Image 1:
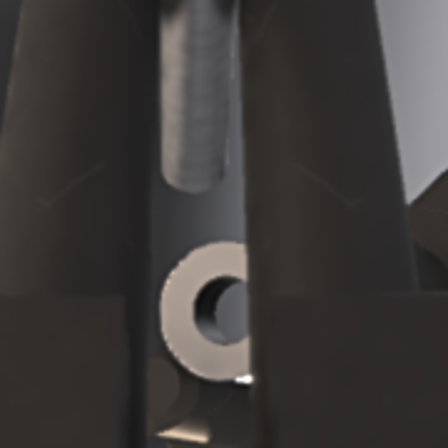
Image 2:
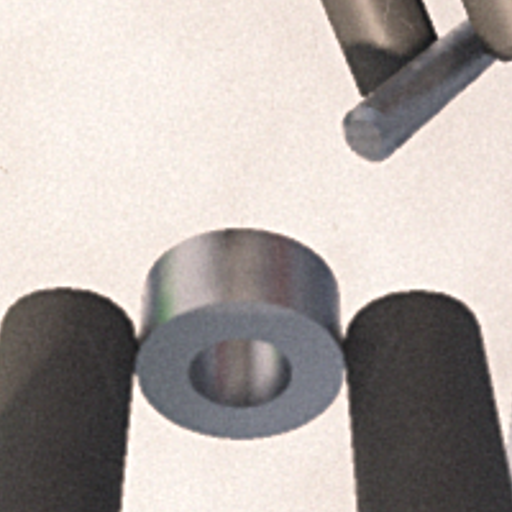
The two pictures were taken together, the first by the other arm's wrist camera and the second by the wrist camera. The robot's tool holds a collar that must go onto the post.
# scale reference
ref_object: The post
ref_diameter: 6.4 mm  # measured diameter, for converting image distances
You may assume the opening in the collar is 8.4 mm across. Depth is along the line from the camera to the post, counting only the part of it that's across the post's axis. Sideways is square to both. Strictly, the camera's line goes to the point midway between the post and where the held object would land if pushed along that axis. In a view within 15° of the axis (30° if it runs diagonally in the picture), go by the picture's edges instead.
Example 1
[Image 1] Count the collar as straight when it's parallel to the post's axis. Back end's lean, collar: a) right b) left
a

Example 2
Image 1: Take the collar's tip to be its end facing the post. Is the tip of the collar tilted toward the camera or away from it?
toward

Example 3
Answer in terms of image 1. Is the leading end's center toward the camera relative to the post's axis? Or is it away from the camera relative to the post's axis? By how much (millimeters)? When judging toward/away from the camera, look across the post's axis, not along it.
away, 3 mm

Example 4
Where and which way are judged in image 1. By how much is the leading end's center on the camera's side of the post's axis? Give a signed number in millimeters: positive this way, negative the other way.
-3

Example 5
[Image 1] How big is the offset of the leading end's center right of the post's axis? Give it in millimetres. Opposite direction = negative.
+4
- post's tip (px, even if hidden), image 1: [193, 172]
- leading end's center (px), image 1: [225, 310]
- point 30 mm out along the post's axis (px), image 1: [189, 324]
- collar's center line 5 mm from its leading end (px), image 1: [238, 312]
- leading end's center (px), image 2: [240, 298]
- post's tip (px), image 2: [363, 138]
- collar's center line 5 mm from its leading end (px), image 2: [240, 342]
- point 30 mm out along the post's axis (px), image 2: [198, 279]
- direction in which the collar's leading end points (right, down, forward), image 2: [0.00, -0.71, 0.70]
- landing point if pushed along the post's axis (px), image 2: [405, 149]
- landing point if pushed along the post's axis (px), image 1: [236, 153]
